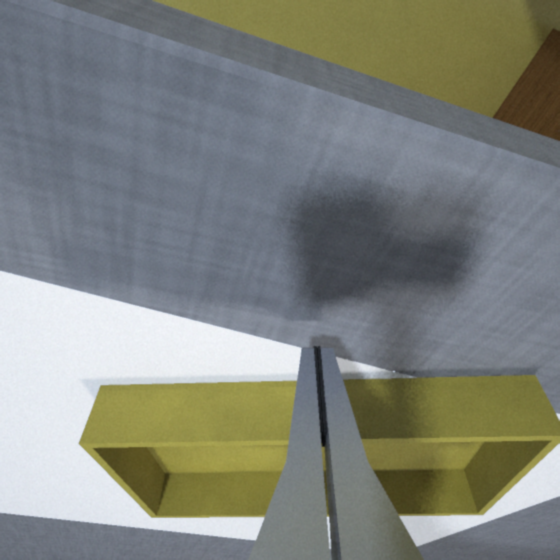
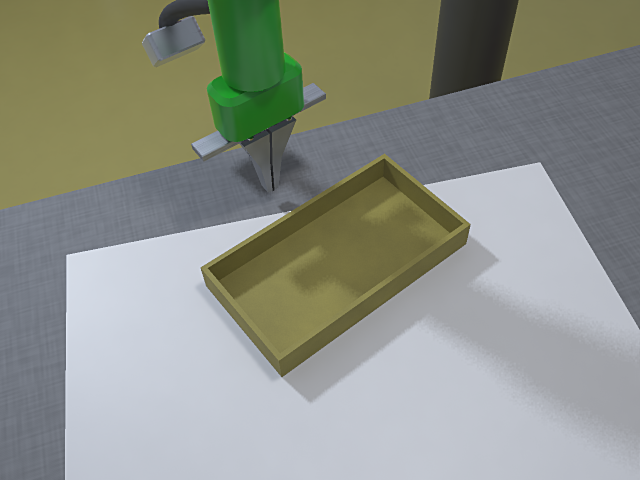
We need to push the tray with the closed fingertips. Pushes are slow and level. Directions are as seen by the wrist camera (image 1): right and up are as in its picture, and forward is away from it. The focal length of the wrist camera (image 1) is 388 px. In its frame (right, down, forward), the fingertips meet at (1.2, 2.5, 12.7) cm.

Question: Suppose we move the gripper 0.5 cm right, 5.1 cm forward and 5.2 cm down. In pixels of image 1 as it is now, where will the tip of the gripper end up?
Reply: (316, 447)

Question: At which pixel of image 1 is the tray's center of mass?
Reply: (313, 446)

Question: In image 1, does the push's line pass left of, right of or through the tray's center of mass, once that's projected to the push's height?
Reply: Through it

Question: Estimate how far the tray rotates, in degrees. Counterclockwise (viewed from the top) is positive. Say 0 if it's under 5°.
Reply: 0

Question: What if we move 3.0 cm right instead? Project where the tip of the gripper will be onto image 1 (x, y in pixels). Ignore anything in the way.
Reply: (408, 354)

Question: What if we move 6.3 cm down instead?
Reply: (316, 545)

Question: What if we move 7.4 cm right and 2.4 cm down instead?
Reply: (540, 427)

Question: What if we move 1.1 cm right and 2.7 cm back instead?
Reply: (368, 375)

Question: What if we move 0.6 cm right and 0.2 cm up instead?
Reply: (335, 348)

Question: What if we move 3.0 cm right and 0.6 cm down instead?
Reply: (406, 373)
